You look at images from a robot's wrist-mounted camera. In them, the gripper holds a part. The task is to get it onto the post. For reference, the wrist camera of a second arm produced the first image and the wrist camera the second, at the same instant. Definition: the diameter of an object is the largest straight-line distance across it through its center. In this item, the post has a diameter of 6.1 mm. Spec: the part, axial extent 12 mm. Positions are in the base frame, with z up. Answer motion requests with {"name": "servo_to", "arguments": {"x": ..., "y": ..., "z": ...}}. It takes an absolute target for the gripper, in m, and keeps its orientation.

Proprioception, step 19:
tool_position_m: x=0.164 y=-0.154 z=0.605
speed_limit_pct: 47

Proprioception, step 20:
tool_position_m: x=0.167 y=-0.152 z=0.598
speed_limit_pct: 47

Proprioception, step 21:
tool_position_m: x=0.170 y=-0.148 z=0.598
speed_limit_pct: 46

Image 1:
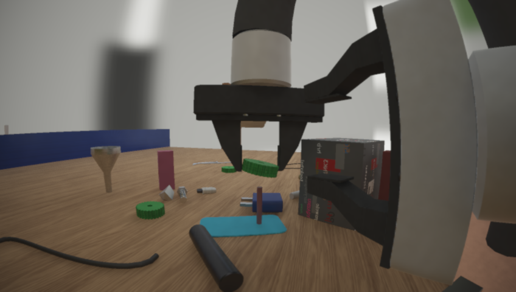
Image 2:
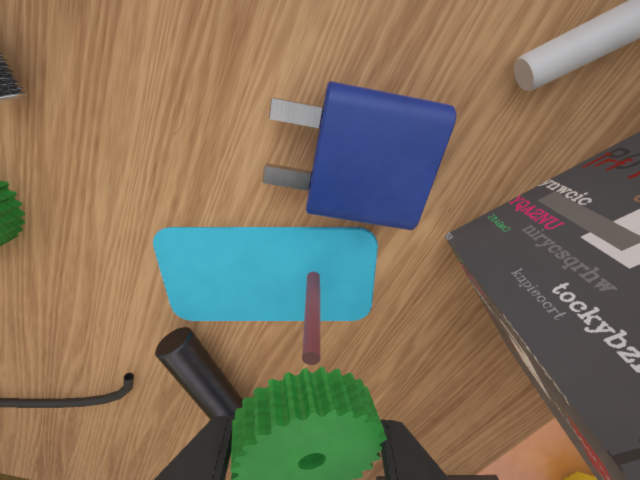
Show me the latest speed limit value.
46%
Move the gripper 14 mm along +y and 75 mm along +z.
{"name": "servo_to", "arguments": {"x": 0.170, "y": -0.134, "z": 0.673}}
